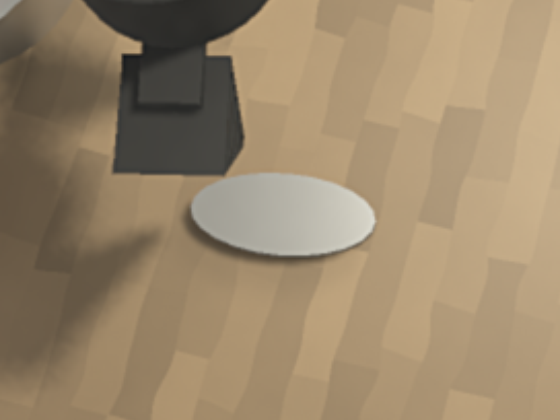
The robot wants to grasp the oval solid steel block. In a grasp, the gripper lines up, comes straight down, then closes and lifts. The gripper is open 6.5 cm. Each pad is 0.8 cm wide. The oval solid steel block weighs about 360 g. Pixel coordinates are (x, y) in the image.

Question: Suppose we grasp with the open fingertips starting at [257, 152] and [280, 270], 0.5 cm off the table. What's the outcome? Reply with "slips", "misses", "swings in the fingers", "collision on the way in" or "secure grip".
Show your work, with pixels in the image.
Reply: Way in: clear.
The fingers overlap it by 1.0 cm from their tips.
Width at the pads: 4.5 cm
Once gripped, the pads press on it about 10° from head-on.
Weight: about 360 g
Center of mass: [284, 215], 0.8 cm horizontally from the middle of where it's gripped
The pads can hold that.
Answer: secure grip
